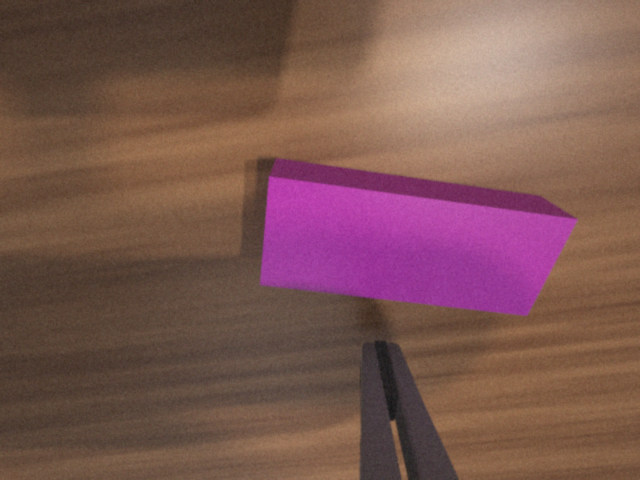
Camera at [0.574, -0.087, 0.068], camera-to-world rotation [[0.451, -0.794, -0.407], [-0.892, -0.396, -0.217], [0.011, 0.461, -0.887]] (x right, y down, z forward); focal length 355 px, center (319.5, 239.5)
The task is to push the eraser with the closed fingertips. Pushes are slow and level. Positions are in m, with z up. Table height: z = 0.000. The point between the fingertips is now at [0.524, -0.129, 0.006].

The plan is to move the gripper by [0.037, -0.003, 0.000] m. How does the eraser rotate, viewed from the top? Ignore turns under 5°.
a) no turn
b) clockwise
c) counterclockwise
c
